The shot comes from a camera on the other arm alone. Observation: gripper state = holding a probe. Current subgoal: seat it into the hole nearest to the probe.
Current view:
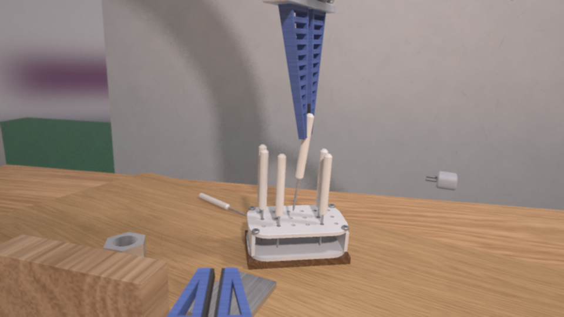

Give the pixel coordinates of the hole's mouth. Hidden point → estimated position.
(293, 225)

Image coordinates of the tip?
(293, 211)

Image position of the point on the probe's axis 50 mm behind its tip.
(302, 159)

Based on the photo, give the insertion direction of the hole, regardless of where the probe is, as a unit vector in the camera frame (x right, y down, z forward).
[-0.05, 0.95, 0.31]

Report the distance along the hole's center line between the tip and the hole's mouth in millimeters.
13 mm

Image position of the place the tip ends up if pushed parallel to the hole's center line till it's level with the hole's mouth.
(292, 224)

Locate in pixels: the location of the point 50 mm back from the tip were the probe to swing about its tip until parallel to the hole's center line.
(296, 158)

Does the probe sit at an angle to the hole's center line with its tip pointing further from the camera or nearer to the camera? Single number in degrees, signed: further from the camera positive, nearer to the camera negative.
1

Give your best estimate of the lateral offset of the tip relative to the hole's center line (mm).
1 mm
